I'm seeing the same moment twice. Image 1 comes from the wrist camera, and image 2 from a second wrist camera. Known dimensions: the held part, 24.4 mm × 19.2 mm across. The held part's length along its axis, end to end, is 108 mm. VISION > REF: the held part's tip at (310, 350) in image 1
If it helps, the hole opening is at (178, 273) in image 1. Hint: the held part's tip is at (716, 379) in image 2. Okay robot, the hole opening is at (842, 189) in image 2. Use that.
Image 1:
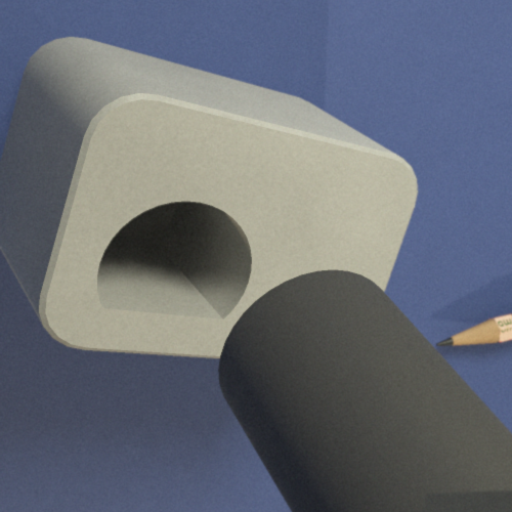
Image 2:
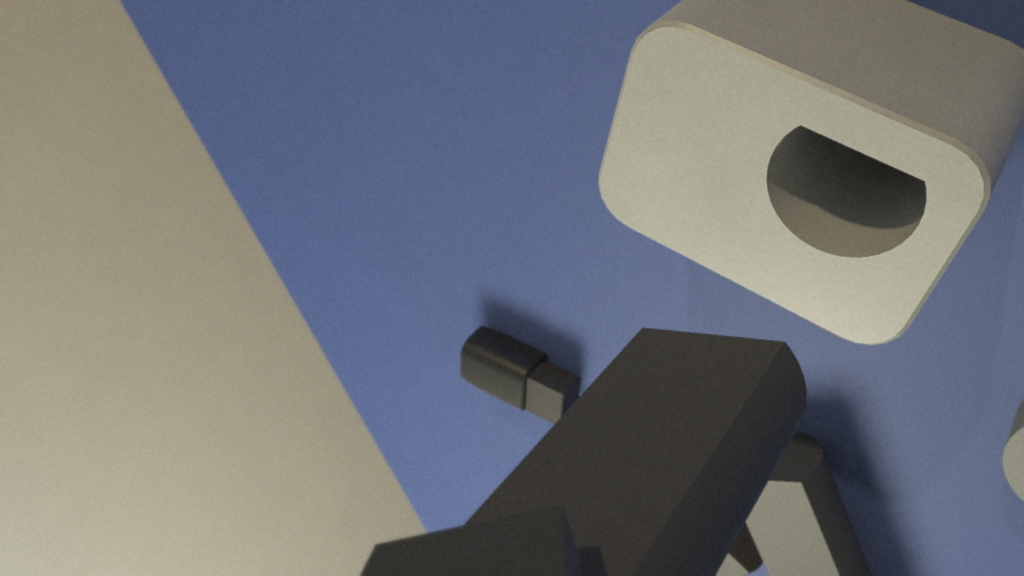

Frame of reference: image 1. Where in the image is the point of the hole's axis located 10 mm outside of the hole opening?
(199, 298)
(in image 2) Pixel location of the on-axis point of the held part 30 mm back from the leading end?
(617, 516)
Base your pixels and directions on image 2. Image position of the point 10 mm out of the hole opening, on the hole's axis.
(822, 219)
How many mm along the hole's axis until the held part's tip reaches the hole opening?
43.6 mm
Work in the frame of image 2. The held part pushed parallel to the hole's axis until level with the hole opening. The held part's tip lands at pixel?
(821, 223)
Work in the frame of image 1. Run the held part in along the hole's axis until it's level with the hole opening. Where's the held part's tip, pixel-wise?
(194, 232)
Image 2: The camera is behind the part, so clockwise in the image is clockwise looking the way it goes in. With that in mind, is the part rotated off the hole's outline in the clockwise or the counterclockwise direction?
It's rotated off in the counterclockwise direction.
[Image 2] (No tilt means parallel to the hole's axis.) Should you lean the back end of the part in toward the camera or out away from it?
away
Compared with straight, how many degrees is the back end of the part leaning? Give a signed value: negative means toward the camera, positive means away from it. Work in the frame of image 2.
-6.6°
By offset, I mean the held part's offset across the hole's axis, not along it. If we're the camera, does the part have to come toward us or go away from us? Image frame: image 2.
toward us
